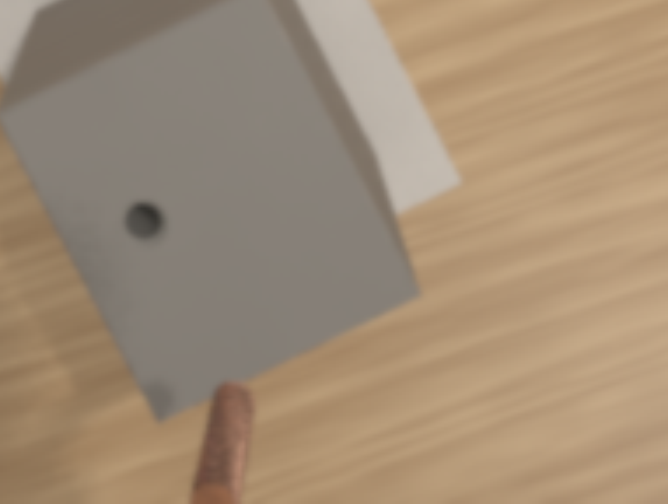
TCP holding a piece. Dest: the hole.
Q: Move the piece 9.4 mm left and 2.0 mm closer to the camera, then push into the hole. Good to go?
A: No. Swing the piece's rear end 8° right, pivoting on its tip. Then make that move, and push it straight in.

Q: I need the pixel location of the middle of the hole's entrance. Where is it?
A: (142, 224)

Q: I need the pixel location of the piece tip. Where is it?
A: (234, 401)

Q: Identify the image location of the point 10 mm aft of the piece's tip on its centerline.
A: (220, 470)

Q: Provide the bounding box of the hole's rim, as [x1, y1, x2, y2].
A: [124, 205, 161, 242]

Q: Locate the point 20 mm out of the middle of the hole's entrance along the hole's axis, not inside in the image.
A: (134, 323)

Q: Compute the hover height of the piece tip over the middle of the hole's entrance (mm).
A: 28.6 mm

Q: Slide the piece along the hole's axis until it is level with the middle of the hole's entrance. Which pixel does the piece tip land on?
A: (227, 244)
